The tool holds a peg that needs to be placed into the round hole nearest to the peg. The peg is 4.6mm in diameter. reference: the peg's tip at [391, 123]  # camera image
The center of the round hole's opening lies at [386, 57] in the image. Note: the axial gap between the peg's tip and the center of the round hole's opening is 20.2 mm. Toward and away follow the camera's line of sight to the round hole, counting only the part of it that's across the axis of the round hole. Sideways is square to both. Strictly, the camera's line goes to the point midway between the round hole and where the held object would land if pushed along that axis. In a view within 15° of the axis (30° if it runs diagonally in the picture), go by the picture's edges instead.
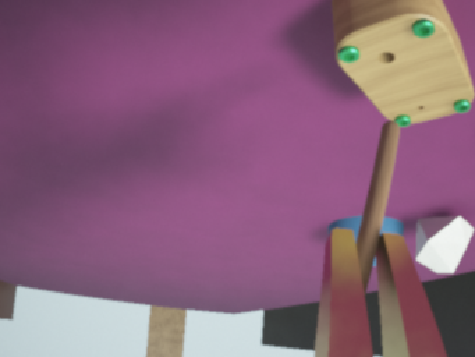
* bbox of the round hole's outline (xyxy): [377, 52, 395, 63]
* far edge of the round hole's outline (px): [387, 63]
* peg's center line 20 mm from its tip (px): [379, 189]
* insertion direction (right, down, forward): [0.07, -0.96, 0.27]
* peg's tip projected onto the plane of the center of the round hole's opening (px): [384, 61]
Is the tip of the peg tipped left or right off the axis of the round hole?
right
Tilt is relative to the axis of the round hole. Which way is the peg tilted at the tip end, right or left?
Right
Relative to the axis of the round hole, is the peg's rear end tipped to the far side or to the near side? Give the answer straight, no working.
near side
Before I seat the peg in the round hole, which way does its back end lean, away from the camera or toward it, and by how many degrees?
Toward the camera, by 12 degrees.
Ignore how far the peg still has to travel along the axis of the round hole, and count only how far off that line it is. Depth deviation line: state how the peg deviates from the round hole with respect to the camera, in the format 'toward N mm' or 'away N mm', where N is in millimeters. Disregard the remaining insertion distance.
away 2 mm
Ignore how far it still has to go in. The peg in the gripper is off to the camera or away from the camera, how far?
Away from the camera, 2 mm.
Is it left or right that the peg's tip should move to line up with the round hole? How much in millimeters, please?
1 mm right
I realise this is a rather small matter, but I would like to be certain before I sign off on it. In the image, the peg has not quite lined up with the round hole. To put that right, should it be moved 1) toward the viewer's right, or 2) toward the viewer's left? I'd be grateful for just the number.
1
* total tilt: 17°
